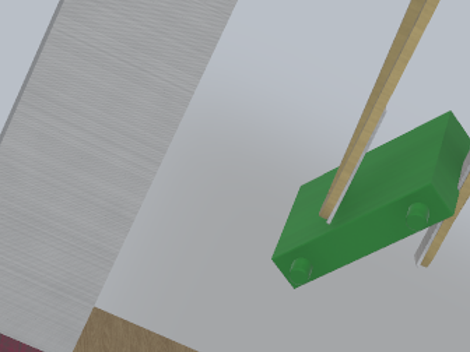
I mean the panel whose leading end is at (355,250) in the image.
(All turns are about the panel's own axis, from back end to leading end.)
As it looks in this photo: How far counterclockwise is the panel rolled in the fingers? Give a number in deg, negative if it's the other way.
-32
